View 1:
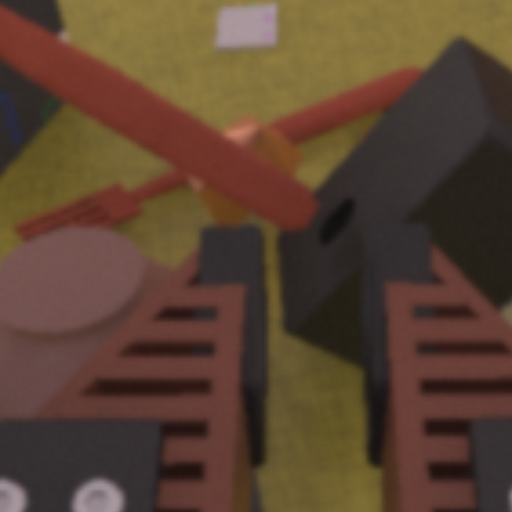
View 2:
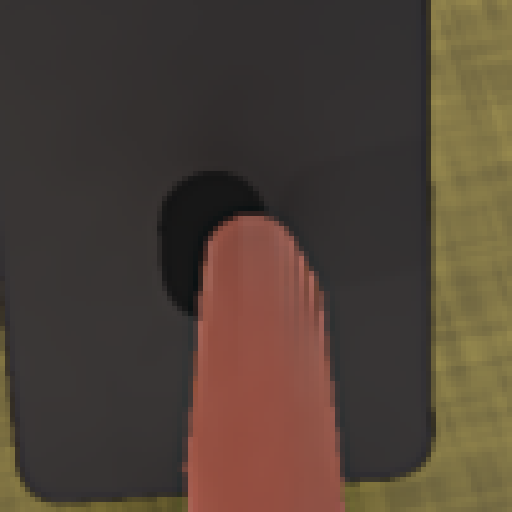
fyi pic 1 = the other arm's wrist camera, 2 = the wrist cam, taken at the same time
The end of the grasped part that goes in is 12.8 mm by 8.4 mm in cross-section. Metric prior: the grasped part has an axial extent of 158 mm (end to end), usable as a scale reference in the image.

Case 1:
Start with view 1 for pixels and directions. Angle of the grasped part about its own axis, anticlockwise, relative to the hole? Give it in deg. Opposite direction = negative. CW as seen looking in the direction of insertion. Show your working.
Across its leading end, its midline runs from [300, 229] to [316, 203]
Matched to the hole, that would run from [299, 225] to [317, 206]
So it's rolled about 27° anticlockwise
Answer: 27

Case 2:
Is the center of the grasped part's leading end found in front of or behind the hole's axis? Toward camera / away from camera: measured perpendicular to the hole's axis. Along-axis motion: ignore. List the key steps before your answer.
View 1: leading end at [308, 216], hole at [336, 221]
View 2: leading end at [263, 270], hole at [214, 247]
Let g be the gap along the axis, d the offset away from view 1's camera, and s the offset downward in view 1
s ≈ 2.2 mm
In view 1 it looks 6.8 mm out along the axis: 0.9 g + 0.44 d = 6.8
In view 2 it looks 4.1 mm across the axis (right is positive): -0.91 d + 0.42 s = 4.1
Solving: g = 9.3 mm, d = -3.5 mm
Answer: in front

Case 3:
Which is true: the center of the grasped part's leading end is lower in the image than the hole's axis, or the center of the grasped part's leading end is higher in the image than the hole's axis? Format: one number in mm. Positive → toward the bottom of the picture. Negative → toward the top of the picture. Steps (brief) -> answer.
Leading end at [308, 216], hole at [336, 221]
Gap along the axis ≈ 9.3 mm
Pushed straight in, it lands at [338, 231]
Its miss has a component of 8.6 px toward the bottom of the picture
Scale that way ≈ 3.93 px/mm
Offset = 8.6 / 3.93 = 2.2 mm
Answer: 2.2

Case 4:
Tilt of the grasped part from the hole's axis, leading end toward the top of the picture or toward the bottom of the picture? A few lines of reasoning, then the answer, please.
Leading end at [308, 216]
50 mm back along its center line: [136, 113]
If it were straight, that would be at [133, 122]
The difference has a component of 9.6 px toward the top of the picture
At about 4.33 px/mm, that's 9.6 / 4.33 = 2.2 mm
Its tail end leans asin(2.2 / 50) = 3° that way, so its leading end points toward the bottom of the picture
Answer: down

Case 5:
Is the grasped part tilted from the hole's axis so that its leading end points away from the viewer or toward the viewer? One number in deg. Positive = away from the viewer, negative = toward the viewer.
-3
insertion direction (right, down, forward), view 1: [0.80, 0.42, 0.43]
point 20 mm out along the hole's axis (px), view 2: [224, 305]
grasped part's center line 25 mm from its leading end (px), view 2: [264, 349]
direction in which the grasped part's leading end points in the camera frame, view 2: [0.06, -0.44, 0.90]
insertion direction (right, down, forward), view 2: [0.00, -0.45, 0.90]
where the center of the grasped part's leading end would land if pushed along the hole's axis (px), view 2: [256, 244]

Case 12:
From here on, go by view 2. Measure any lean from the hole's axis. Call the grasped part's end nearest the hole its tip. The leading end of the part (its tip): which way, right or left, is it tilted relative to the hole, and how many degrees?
Right, 3°

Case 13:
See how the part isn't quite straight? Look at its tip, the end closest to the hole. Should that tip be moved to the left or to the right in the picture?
Left

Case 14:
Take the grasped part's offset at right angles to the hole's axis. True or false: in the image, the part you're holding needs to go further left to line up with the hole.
True

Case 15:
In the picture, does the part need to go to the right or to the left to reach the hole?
It needs to go to the left.
